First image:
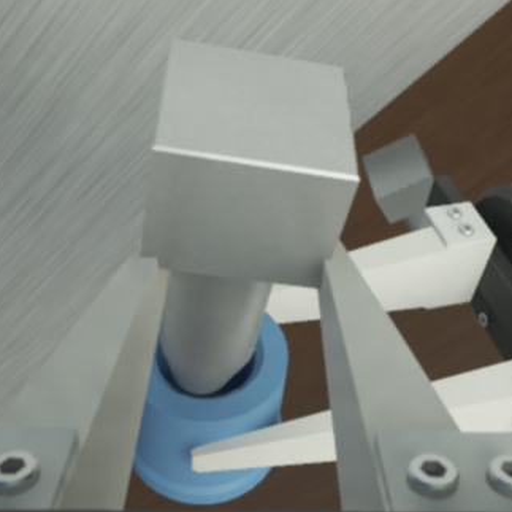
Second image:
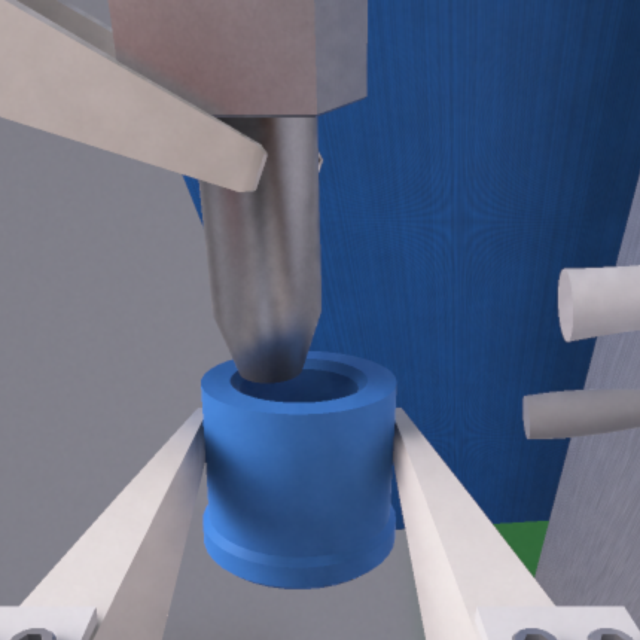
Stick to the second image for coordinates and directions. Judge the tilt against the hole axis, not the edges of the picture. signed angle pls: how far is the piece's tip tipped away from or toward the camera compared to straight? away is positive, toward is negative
+6°
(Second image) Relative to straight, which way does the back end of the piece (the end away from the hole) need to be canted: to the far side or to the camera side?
Far side
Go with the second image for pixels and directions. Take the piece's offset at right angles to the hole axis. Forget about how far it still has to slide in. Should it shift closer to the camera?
Yes
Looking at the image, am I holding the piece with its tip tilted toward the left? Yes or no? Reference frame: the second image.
No
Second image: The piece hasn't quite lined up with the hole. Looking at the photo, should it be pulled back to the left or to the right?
It should be pulled back to the right.
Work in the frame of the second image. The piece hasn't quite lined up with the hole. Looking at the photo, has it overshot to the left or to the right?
It has overshot to the left.
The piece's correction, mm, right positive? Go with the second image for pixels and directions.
6.3 mm
